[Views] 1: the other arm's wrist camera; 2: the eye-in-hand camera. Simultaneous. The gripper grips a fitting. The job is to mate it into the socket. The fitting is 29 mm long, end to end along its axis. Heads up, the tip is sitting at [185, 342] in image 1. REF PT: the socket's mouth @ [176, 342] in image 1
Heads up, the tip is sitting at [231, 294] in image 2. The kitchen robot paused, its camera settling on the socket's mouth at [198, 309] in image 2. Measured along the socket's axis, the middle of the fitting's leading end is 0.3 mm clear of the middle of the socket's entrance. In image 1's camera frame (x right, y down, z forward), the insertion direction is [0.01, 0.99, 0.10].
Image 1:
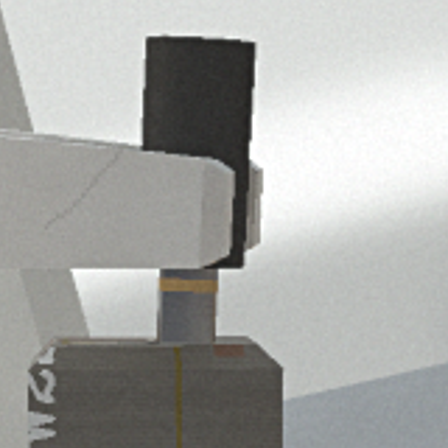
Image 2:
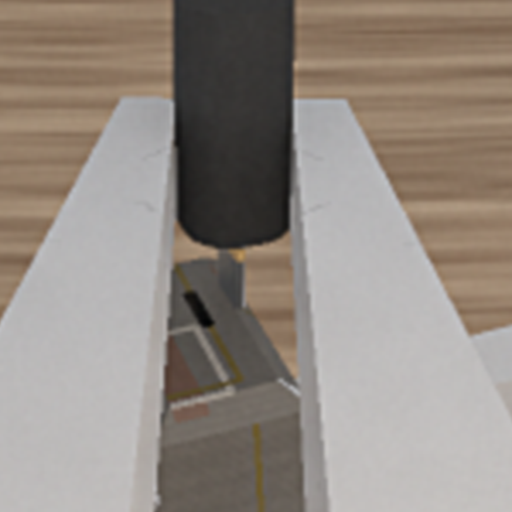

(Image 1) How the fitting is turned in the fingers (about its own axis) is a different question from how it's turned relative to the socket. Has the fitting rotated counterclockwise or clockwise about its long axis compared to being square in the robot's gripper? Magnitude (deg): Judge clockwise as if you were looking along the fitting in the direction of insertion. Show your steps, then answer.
Across its tip, its midline runs from [156, 341] to [214, 343]
Square in the fingers, that would run from [157, 339] to [213, 345]
So it's rolled about 19° counterclockwise
=> counterclockwise, 19 deg

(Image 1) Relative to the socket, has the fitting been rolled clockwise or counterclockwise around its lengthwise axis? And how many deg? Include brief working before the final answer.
Across its tip, its midline runs from [156, 341] to [214, 343]
Matched to the socket, that would run from [156, 341] to [214, 343]
So it's rolled about 0°
=> 0 deg

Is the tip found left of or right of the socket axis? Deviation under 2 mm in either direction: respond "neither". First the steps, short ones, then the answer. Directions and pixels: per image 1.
Tip at [185, 342], socket at [176, 342]
Gap along the axis ≈ 0.3 mm
Pushed straight in, it lands at [185, 345]
Its miss has a component of 8.8 px right
Scale that way ≈ 10.17 px/mm
Offset = 8.8 / 10.17 = 0.9 mm
=> neither

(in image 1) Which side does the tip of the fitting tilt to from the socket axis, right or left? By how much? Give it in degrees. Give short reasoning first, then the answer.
Tip at [185, 342]
20 mm back along its center line: [196, 135]
If it were straight, that would be at [184, 136]
The difference has a component of 11.9 px right
At about 10.44 px/mm, that's 11.9 / 10.44 = 1.1 mm
Its rear end leans asin(1.1 / 20) = 3° that way, so its tip points left
=> left, 3 deg

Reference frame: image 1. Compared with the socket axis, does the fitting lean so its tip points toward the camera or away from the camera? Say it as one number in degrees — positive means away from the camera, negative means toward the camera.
+4

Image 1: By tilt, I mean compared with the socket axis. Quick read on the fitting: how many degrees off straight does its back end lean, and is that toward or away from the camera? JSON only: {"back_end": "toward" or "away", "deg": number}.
{"back_end": "toward", "deg": 4}

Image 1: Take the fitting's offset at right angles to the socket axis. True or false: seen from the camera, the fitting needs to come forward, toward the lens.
False

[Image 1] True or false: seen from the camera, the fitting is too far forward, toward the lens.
True
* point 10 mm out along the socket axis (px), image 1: [175, 241]
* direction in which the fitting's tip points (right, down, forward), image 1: [-0.05, 0.98, 0.18]
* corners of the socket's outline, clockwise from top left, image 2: [181, 293], [195, 289], [216, 325], [201, 329]
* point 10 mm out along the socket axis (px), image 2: [191, 215]
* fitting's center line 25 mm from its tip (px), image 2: [233, 38]
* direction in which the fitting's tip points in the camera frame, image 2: [0.00, 0.96, 0.27]
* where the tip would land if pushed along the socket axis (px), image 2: [231, 297]

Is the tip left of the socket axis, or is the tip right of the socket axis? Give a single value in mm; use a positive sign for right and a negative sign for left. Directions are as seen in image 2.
+3.0

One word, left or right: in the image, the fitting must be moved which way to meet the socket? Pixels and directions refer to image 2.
left
